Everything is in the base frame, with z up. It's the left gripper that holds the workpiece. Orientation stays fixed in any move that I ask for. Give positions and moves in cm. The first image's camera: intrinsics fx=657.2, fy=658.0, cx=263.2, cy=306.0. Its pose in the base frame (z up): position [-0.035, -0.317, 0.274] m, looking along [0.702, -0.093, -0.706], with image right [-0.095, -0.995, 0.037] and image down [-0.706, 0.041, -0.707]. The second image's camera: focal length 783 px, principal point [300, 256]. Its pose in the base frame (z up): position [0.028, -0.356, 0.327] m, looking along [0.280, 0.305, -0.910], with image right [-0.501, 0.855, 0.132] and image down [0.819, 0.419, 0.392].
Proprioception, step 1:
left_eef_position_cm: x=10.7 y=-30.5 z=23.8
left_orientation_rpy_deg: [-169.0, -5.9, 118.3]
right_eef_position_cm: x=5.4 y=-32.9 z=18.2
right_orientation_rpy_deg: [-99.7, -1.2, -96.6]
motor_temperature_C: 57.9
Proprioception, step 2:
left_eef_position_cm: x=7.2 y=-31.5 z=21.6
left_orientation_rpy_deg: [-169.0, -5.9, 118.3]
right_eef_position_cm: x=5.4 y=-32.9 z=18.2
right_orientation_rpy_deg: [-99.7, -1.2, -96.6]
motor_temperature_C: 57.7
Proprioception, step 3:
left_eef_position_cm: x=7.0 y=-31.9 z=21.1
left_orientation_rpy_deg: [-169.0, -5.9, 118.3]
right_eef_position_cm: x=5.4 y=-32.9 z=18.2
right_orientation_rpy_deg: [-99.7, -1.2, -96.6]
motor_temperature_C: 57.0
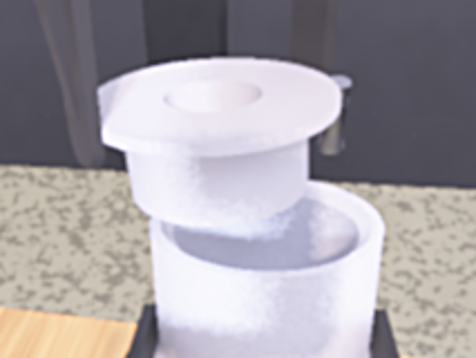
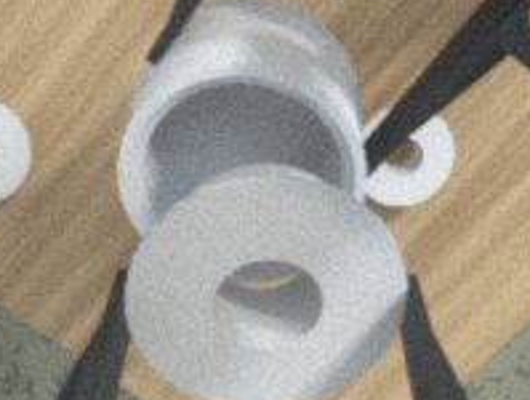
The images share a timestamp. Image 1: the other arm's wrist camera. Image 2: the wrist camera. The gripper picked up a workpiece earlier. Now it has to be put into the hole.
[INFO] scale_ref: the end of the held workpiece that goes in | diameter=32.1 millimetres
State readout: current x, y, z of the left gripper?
x=7.0 y=-31.9 z=21.1
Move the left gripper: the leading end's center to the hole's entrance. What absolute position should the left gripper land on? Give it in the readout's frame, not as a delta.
x=6.2 y=-32.7 z=20.9
